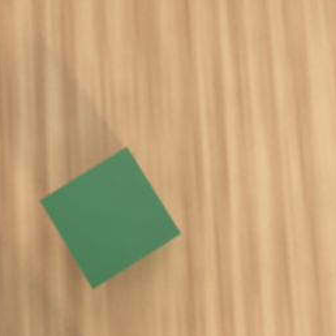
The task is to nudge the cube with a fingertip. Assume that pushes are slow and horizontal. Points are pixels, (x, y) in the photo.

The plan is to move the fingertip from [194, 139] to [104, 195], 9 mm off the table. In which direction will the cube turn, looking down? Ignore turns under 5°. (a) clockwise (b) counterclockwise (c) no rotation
b
